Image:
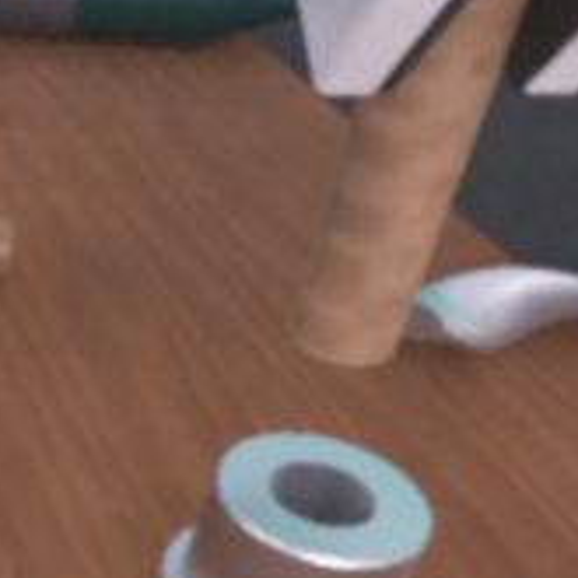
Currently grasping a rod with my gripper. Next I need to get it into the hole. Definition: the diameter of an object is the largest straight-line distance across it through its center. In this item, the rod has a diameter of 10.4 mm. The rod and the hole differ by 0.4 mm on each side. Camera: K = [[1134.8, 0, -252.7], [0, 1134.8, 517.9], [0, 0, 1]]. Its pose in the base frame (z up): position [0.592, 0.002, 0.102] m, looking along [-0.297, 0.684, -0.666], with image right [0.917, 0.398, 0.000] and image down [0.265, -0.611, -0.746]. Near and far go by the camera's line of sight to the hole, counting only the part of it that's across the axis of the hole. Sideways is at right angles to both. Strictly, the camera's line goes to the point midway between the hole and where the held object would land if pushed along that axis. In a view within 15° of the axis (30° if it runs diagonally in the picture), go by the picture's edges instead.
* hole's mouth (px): [321, 493]
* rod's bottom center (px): [340, 339]
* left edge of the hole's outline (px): [269, 476]
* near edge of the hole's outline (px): [310, 522]
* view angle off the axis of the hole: 55°
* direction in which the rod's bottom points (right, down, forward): [0.03, 0.77, 0.63]
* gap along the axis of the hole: 15 mm
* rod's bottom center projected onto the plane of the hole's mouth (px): [293, 454]

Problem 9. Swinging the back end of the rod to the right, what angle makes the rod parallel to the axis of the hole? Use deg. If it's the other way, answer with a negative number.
3

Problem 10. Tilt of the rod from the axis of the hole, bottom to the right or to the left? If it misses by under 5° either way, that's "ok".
ok

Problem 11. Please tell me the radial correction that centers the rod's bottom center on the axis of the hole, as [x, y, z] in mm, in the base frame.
[3.4, -6.1, 0.0]

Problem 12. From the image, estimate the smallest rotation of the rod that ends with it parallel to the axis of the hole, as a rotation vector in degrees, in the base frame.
[2, 3, 0]

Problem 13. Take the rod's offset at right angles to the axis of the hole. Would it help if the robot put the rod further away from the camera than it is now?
No

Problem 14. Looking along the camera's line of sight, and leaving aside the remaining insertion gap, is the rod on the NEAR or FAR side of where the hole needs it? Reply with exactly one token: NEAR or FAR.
FAR

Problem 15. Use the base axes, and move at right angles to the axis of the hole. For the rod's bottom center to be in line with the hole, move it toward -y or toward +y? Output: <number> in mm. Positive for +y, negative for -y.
-6

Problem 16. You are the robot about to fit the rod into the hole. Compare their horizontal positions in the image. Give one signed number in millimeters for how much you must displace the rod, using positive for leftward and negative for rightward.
-4 mm

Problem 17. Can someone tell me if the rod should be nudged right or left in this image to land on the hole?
It should be nudged right.

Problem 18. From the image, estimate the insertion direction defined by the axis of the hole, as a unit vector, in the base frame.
[0.00, 0.00, -1.00]
